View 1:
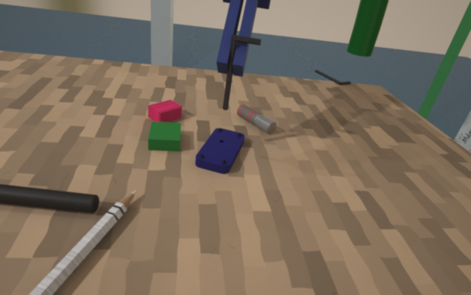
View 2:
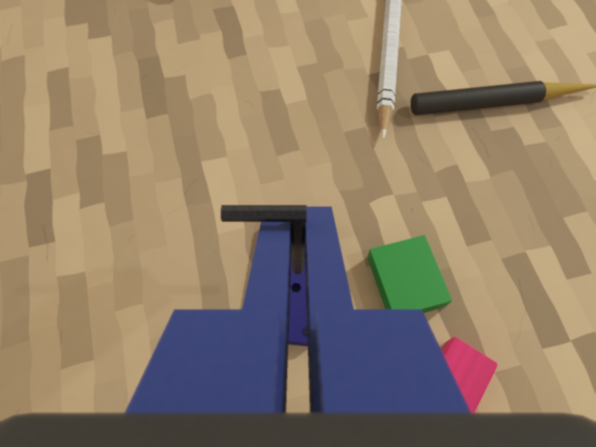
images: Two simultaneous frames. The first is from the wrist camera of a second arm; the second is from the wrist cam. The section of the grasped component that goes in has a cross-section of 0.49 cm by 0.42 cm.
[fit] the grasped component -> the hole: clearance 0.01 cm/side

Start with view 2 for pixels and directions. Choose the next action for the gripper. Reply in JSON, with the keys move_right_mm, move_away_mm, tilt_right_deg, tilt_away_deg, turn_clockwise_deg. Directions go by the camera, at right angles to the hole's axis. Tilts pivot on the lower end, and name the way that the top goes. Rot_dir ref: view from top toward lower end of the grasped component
{"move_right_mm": -0.9, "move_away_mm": 2.2, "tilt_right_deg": 0, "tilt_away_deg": 4, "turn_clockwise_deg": 7}
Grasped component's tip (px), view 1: (225, 109)
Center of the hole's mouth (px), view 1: (221, 141)
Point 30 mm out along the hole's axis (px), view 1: (225, 112)
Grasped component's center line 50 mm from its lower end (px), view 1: (232, 53)
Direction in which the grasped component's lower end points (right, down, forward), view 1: [-0.14, 0.88, 0.45]
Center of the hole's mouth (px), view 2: (296, 287)
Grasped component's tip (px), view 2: (297, 269)
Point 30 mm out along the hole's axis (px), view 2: (295, 266)
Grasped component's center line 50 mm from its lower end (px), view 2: (297, 228)
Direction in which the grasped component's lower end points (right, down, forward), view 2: [0.00, 0.35, 0.94]
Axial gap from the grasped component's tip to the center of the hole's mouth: 32.3 mm
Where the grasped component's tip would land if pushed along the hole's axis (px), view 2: (298, 291)
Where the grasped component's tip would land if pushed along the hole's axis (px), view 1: (221, 140)
